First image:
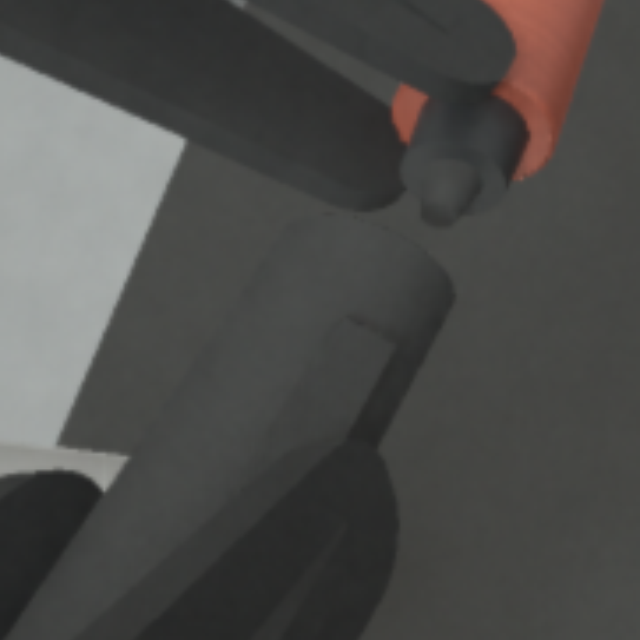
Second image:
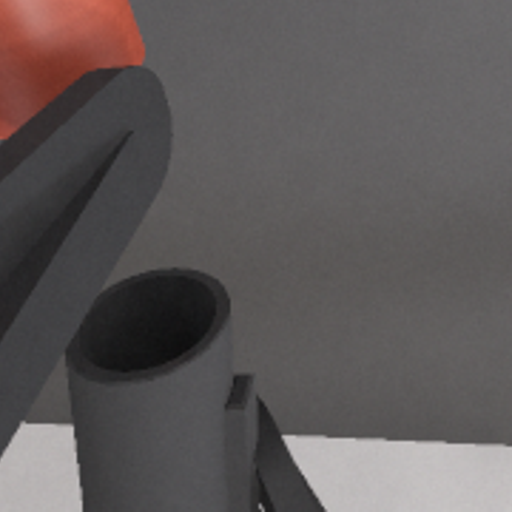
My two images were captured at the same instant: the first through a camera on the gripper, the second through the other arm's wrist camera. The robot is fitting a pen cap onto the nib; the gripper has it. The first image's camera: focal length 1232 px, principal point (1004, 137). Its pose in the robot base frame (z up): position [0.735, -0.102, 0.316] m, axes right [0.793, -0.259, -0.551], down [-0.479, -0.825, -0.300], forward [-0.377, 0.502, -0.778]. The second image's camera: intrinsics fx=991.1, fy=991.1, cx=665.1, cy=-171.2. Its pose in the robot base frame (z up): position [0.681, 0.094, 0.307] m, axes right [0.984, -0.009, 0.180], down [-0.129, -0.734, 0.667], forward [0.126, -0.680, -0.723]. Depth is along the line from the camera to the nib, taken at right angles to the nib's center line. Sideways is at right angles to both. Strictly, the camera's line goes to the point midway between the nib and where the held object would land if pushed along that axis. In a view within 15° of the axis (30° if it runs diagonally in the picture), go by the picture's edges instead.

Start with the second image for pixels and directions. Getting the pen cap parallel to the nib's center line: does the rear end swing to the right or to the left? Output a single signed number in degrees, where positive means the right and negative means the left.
11
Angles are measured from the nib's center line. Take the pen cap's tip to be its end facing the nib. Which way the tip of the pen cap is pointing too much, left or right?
It points too much to the right.
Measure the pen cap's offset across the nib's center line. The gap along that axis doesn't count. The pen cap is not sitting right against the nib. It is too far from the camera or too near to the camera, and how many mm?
Too near to the camera, by 7.3 mm.
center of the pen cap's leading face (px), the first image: (370, 268)
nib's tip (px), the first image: (438, 216)
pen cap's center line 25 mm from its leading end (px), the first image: (239, 486)
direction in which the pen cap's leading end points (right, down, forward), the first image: [0.12, -0.72, 0.69]
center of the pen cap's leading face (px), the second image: (149, 320)
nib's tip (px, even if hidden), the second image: (95, 194)
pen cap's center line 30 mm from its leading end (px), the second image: (164, 500)
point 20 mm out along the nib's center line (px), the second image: (143, 315)
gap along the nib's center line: 15.3 mm
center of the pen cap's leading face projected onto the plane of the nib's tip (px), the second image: (112, 224)
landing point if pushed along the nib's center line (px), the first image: (414, 170)
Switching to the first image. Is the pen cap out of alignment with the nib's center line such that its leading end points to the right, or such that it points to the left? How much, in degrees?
right, 6°
